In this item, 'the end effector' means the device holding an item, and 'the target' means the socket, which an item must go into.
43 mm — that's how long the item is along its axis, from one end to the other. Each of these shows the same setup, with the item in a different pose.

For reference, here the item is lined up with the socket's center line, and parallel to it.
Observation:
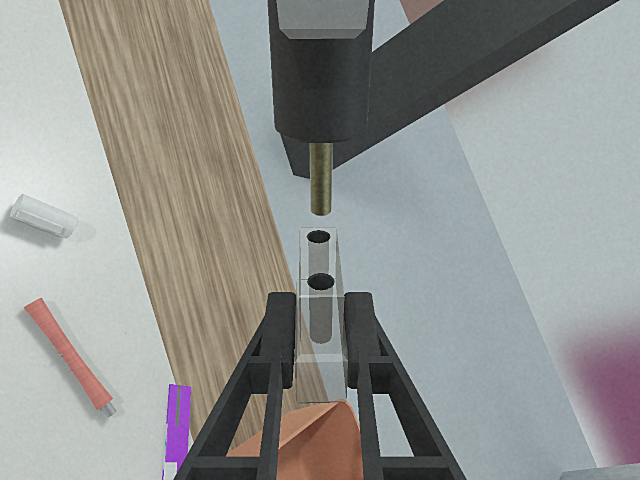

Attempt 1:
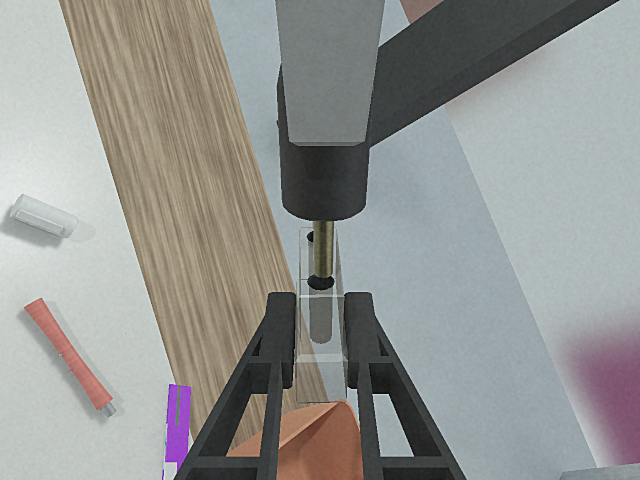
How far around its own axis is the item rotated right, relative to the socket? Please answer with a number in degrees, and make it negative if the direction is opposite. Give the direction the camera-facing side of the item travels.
0.0
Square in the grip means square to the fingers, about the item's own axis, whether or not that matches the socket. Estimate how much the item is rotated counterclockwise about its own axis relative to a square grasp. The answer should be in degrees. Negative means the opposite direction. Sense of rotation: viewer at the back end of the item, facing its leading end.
0.0

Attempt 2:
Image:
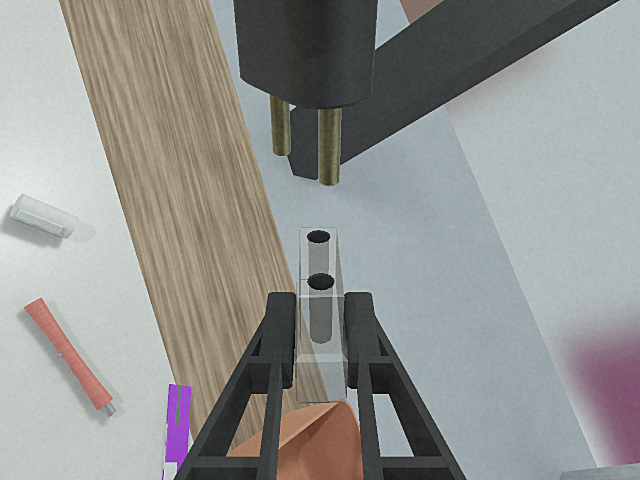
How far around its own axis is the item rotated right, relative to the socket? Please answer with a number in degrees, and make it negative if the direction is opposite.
33.3

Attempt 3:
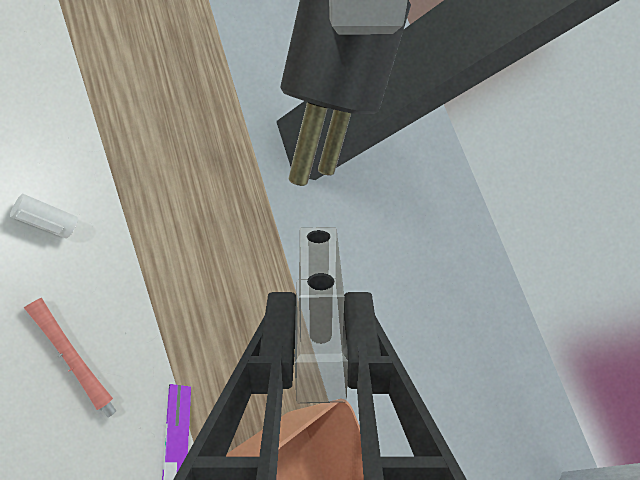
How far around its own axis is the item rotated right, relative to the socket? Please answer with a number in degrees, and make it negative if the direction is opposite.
-23.7

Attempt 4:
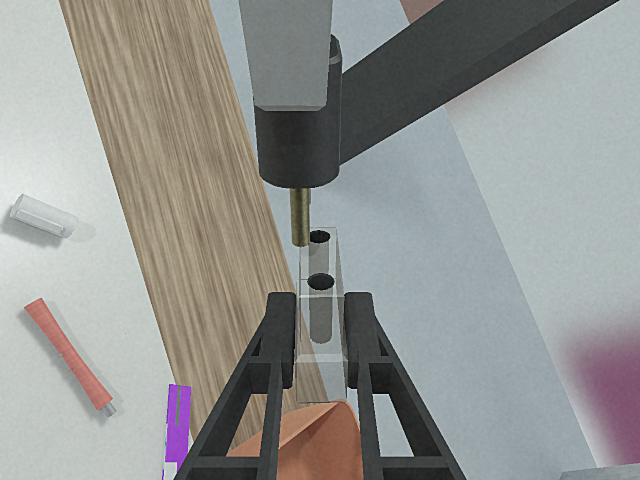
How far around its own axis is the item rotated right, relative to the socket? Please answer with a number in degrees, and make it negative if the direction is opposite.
-1.3
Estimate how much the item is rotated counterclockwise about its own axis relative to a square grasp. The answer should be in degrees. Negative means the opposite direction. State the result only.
0.6

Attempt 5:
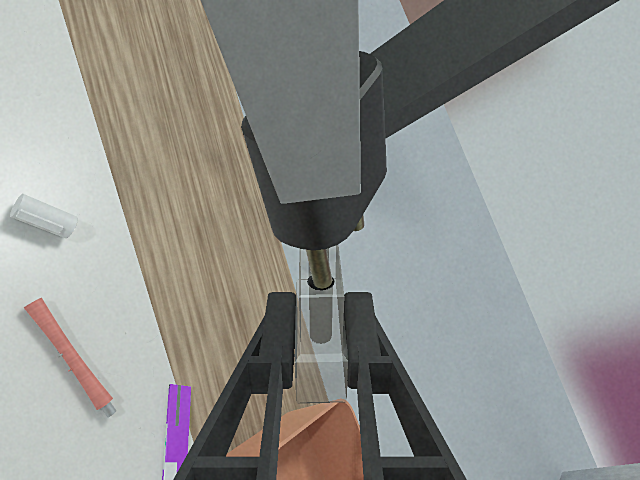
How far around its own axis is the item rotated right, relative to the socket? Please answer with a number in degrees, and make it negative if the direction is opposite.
-28.9
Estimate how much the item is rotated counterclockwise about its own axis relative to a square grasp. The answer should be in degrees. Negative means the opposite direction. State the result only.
-27.9

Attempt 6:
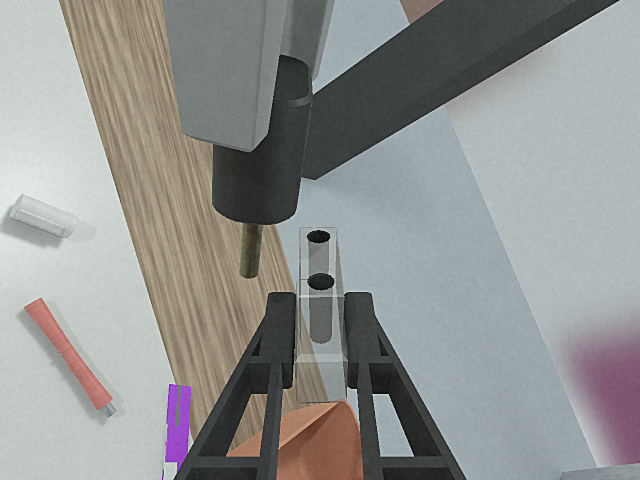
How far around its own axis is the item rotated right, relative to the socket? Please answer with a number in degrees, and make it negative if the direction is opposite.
0.4
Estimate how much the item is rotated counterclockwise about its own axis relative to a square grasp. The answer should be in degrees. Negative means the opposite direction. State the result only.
14.2

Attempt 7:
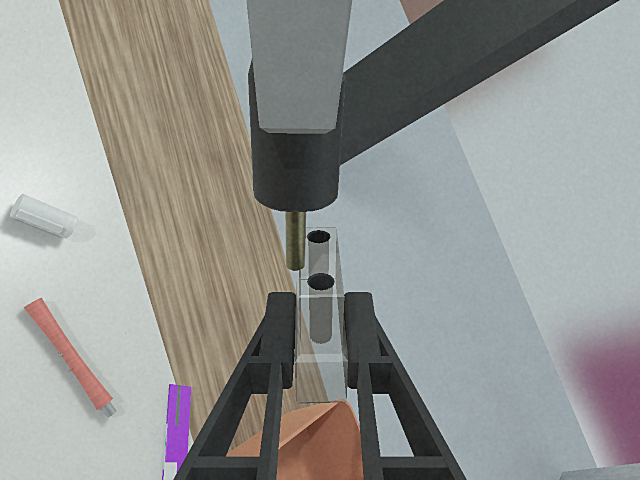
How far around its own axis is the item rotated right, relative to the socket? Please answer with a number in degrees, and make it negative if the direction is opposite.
2.2
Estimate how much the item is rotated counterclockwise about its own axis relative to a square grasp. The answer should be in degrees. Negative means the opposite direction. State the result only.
0.0
